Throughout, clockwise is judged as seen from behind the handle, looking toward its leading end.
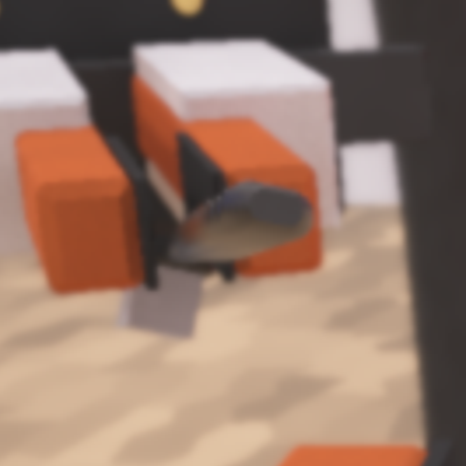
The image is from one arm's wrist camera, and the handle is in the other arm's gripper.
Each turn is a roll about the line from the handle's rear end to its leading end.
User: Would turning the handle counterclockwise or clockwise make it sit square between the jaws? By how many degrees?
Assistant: clockwise, 18°
